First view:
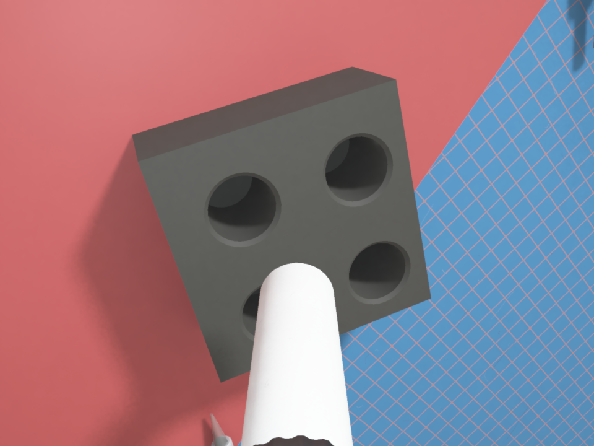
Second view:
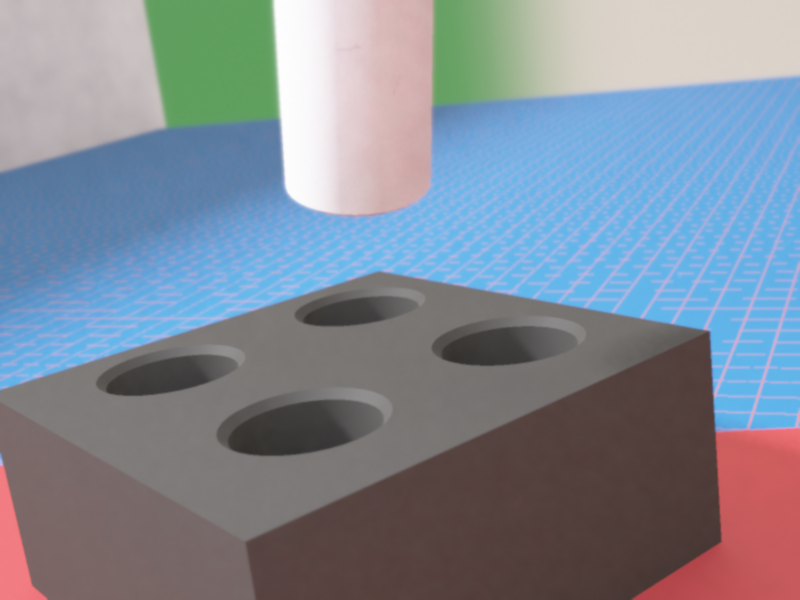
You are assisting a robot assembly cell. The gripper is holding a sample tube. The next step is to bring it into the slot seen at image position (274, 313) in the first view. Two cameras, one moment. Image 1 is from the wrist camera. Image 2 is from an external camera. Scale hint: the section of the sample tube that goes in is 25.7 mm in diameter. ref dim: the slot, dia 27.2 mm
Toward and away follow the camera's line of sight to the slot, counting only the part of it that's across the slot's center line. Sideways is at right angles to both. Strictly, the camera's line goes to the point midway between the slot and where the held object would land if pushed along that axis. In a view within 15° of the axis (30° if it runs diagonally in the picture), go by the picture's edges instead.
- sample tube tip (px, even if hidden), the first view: [297, 295]
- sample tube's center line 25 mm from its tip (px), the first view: [297, 333]
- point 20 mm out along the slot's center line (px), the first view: [288, 338]
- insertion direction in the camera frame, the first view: [-0.30, -0.35, 0.89]
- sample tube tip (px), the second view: [358, 187]
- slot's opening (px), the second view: [508, 339]
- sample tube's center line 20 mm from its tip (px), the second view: [356, 80]
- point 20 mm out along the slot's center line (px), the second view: [497, 241]
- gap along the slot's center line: 36 mm
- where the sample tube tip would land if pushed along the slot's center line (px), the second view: [384, 375]
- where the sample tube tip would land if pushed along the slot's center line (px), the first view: [270, 254]
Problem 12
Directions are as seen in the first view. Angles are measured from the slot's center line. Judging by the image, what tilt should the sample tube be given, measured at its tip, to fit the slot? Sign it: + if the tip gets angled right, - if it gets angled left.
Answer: -15°
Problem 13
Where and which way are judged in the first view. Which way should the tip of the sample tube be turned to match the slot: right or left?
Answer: Left
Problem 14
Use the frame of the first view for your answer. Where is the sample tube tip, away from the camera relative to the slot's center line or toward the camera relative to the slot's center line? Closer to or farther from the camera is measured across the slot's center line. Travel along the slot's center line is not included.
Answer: toward
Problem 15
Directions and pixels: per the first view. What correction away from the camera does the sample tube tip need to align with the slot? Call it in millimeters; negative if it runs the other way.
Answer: 26
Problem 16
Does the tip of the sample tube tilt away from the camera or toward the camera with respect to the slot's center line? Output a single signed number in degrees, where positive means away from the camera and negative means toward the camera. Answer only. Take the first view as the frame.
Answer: 8
